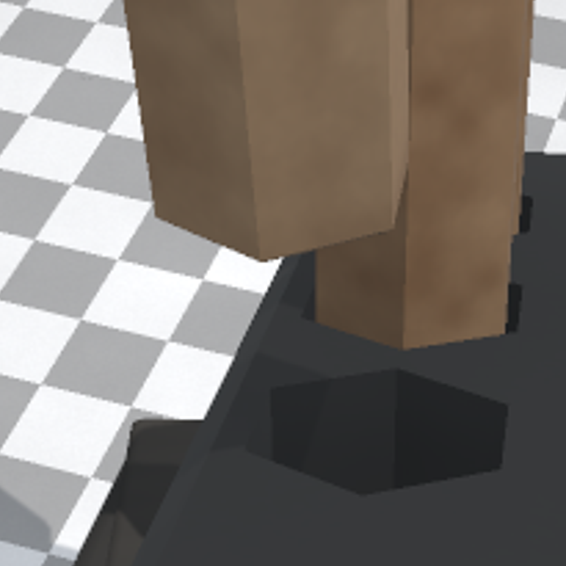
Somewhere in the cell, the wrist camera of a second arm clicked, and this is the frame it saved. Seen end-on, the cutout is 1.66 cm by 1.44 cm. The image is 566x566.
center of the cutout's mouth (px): (380, 426)
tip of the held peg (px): (285, 191)
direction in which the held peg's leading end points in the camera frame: [0.02, 0.69, 0.73]
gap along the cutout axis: 13.4 mm
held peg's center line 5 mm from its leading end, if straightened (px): (283, 95)
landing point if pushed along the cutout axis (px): (289, 420)

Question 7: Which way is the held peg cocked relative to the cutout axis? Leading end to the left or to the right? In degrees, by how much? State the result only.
3° right

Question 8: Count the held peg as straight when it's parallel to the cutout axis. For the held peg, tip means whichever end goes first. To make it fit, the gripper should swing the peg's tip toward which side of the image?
Left

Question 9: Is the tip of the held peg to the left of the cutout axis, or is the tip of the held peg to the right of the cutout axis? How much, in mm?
5.3 mm left

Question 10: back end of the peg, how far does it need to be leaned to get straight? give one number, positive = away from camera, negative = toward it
+12°

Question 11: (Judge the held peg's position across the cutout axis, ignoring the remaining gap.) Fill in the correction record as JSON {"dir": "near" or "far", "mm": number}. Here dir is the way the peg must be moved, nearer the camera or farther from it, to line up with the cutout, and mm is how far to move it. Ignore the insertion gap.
{"dir": "near", "mm": 0.8}
